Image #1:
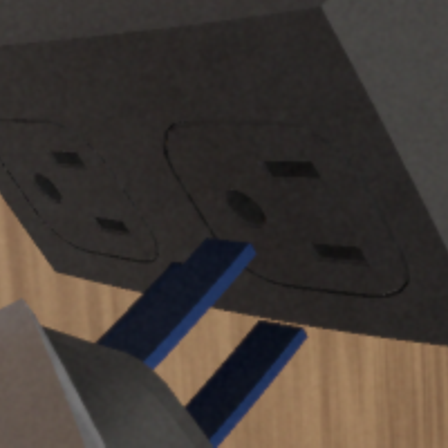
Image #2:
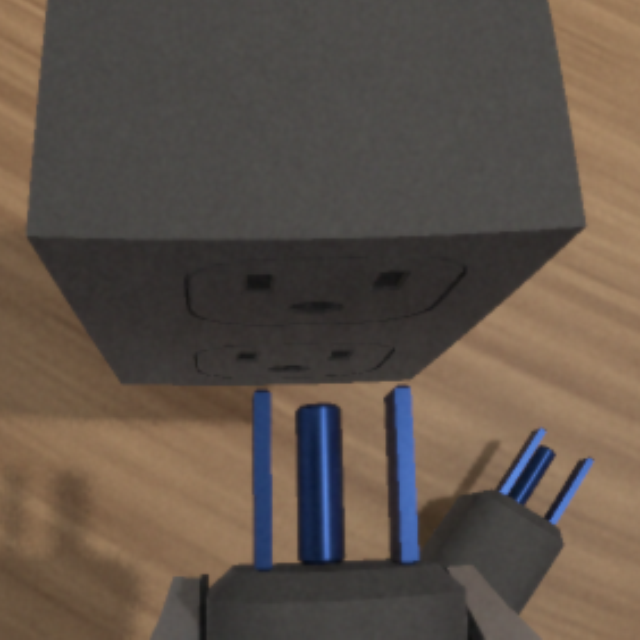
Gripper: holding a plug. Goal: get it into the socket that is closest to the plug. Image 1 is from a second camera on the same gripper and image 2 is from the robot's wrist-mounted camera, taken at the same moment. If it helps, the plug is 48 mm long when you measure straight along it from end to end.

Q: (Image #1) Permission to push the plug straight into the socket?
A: Yes. It's lined up and straight, so push it straight in.
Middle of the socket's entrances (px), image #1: x=280, y=212
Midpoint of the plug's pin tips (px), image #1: x=225, y=280
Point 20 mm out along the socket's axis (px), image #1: x=167, y=342
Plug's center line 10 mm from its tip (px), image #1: x=165, y=347
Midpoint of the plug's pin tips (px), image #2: x=323, y=398
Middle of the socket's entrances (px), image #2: x=320, y=295
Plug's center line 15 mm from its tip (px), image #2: x=327, y=547
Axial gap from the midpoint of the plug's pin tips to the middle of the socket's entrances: 11 mm
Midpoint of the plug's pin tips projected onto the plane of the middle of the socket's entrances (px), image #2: x=320, y=295
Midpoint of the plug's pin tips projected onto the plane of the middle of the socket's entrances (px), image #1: x=282, y=212

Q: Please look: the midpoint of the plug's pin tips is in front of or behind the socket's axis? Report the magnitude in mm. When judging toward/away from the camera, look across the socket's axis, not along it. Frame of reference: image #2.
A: 0 mm

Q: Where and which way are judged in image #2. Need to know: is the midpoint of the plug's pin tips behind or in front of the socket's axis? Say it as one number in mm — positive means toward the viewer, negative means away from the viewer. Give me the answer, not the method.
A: 0
